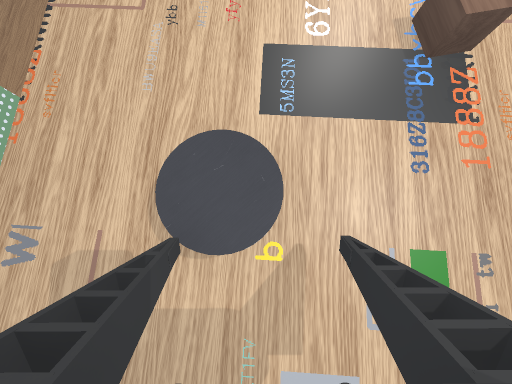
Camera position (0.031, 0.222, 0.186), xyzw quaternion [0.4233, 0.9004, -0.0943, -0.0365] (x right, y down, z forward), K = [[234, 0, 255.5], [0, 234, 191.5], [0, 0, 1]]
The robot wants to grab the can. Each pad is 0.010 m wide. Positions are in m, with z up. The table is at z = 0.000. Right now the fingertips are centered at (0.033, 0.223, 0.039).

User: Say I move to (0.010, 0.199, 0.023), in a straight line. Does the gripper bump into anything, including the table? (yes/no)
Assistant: yes

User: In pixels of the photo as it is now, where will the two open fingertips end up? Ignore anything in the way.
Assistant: (184, 196) and (323, 194)

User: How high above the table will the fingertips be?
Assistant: 0.023 m

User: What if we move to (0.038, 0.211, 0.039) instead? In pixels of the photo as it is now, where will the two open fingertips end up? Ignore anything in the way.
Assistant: (158, 238) and (317, 236)

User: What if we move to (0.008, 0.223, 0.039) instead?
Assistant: (205, 214) and (362, 212)

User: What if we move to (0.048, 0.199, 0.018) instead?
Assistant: (150, 238) and (288, 236)

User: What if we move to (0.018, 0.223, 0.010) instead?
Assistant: (206, 228) and (338, 226)

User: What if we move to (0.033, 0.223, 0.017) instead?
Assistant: (190, 244) and (329, 242)

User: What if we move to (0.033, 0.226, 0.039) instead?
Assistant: (183, 247) and (343, 246)

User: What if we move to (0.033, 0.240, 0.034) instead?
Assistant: (201, 262) and (359, 260)

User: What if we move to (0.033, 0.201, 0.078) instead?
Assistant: (115, 214) and (328, 211)
